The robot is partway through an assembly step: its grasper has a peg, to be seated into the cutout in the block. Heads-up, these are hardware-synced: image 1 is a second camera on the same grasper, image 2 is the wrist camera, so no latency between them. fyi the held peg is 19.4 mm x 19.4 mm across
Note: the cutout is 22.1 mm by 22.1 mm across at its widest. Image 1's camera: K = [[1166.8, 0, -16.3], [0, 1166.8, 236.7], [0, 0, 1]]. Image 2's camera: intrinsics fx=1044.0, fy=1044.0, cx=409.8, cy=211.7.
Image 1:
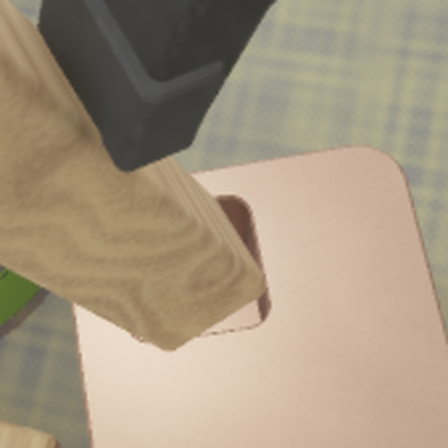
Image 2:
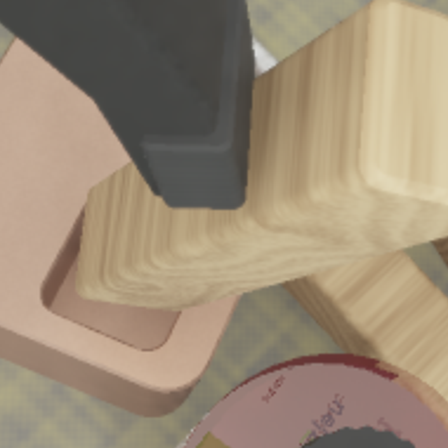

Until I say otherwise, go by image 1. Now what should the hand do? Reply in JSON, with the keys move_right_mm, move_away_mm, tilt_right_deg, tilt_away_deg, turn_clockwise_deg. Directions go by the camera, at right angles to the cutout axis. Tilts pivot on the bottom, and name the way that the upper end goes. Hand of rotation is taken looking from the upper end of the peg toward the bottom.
{"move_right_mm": 0.1, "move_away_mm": 2.9, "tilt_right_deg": 17, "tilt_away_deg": 2, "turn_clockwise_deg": 20}
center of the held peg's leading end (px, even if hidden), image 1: (189, 273)
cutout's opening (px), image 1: (189, 267)
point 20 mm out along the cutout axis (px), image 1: (184, 224)
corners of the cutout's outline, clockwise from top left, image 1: (111, 216), (245, 193), (272, 322), (131, 344)
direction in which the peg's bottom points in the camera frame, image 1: [0.47, 0.26, 0.84]
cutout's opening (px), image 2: (125, 271)
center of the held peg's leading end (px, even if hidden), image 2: (136, 249)
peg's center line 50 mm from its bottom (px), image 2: (265, 191)
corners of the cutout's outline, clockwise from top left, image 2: (94, 190), (211, 242), (157, 355), (34, 302)
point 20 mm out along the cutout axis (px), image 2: (131, 239)
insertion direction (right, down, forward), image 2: [-0.29, 0.30, 0.91]
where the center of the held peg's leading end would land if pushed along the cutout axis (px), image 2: (134, 258)
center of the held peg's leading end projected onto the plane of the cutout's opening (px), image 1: (190, 285)
